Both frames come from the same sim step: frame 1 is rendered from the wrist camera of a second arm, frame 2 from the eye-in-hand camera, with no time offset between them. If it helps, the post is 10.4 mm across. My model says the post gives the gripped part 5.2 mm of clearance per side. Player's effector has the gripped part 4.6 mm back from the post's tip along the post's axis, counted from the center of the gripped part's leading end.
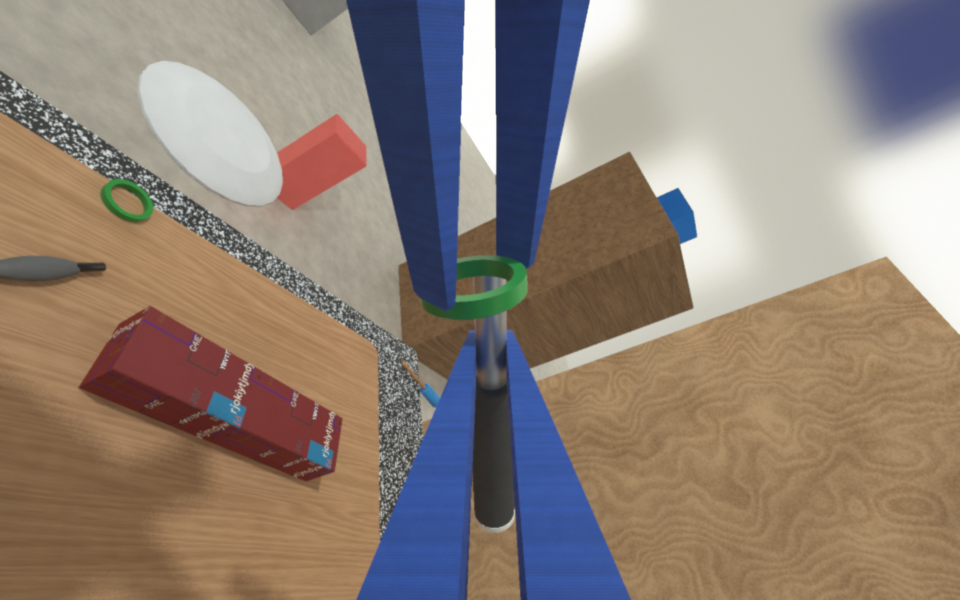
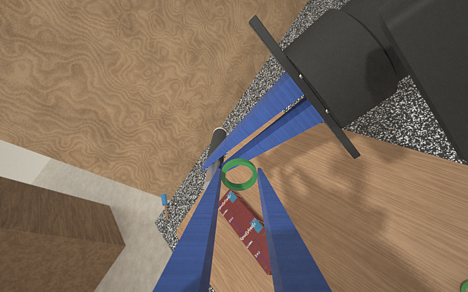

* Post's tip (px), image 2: (210, 186)

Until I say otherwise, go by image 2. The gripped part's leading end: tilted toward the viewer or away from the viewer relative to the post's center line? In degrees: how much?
4° toward
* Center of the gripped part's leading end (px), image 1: (473, 293)
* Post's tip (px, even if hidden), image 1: (489, 267)
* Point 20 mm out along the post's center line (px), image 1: (488, 203)
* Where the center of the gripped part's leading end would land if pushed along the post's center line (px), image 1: (474, 309)
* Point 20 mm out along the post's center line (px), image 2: (207, 203)

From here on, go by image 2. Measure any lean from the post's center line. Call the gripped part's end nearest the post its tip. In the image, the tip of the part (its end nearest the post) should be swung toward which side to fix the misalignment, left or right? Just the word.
right

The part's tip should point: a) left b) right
b
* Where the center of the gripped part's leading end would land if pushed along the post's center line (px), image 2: (238, 169)

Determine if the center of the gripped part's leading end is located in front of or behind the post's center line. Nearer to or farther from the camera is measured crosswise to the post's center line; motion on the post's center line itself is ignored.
In front

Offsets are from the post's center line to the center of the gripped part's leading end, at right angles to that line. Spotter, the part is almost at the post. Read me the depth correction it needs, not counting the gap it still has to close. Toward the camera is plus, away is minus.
-18.1 mm
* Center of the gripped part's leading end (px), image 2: (238, 173)
